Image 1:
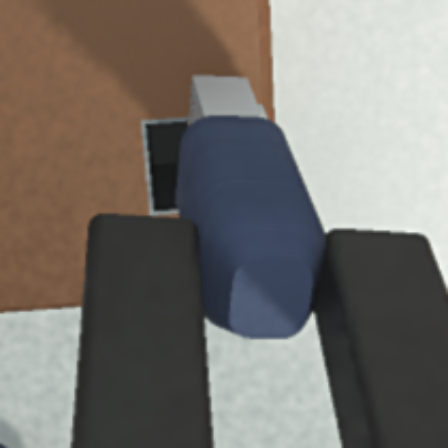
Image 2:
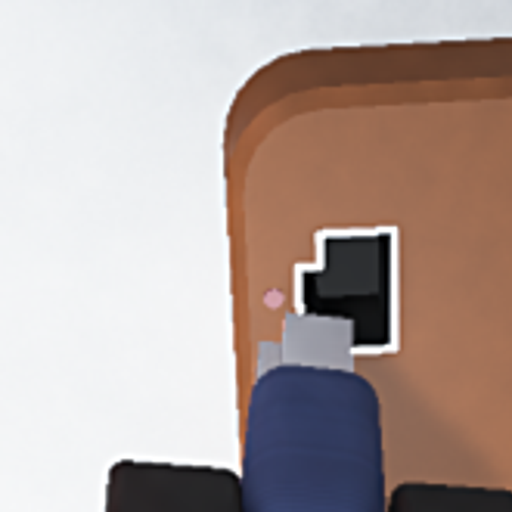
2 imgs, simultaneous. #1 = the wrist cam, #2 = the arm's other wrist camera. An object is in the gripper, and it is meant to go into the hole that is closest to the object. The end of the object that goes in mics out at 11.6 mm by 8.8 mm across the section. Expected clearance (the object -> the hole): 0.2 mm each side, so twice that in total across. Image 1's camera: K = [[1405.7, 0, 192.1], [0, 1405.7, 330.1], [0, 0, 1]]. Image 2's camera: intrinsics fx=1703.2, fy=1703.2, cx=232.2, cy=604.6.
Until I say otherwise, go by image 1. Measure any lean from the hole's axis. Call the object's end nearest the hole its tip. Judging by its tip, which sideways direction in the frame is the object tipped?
Left

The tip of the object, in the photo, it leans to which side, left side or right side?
left

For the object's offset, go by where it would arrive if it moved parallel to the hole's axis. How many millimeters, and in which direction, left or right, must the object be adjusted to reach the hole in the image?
5.1 mm, left

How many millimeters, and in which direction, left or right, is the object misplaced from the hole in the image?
5.1 mm, right

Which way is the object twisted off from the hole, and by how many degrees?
Clockwise, 8.7°

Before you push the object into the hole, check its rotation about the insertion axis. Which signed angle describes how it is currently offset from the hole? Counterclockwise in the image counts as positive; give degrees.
-8.7°

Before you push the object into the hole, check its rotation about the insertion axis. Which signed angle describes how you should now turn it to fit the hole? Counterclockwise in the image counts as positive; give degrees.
+8.7°

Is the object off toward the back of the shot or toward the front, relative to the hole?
Toward the front

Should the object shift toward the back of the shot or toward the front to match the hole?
Toward the back

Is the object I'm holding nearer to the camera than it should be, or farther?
It's nearer than it should be.
